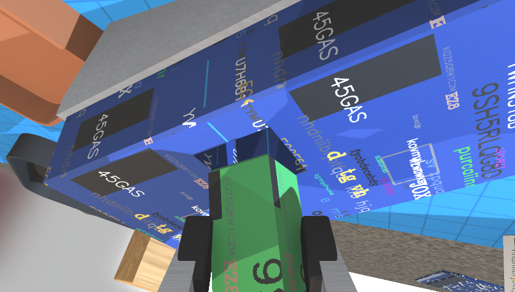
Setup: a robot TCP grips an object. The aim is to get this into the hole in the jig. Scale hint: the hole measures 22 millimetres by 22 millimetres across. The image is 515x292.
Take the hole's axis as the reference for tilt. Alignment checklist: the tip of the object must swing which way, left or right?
right

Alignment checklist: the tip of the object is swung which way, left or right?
left

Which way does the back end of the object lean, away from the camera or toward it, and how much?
Away from the camera, 10.5 degrees.

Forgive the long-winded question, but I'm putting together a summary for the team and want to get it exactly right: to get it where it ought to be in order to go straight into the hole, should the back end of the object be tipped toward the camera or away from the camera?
Toward

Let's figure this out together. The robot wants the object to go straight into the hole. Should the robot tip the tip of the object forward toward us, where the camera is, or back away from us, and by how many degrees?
Back away from us, 10.5 degrees.

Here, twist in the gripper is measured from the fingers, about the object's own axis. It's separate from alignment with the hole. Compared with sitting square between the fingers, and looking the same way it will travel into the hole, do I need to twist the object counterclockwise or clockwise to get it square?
clockwise

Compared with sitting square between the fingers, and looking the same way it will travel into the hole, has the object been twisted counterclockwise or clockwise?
counterclockwise

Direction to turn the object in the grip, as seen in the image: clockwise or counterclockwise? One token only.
clockwise

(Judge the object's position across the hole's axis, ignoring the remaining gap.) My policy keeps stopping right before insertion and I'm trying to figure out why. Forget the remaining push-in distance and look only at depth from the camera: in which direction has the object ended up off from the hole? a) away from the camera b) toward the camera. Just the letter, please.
b

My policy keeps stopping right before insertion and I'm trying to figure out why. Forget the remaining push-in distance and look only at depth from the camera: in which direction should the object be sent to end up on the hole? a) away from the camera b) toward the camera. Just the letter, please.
a

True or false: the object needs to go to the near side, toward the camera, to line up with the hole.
False
